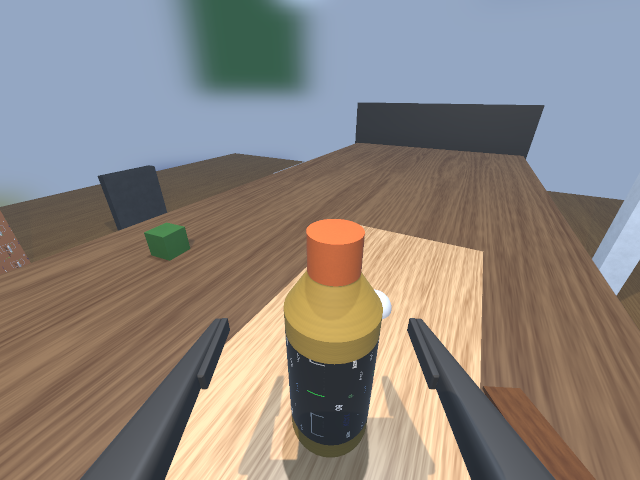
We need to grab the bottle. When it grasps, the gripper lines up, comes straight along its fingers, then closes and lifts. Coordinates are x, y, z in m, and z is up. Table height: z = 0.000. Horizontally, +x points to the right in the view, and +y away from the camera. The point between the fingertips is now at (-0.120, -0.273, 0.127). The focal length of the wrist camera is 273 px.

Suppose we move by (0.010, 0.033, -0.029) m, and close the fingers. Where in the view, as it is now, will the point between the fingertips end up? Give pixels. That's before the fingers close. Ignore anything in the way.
(337, 317)

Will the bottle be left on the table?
No.
